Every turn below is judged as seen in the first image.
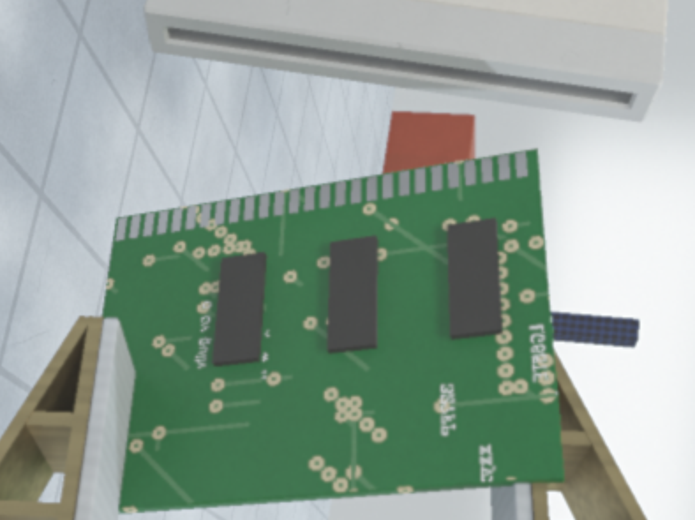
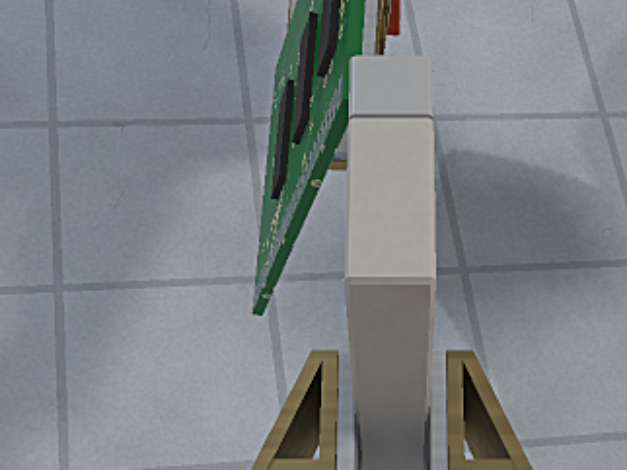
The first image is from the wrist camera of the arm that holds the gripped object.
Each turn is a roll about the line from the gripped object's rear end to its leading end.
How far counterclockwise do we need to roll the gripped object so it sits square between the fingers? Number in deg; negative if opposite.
-17.1
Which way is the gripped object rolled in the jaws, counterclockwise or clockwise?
Counterclockwise
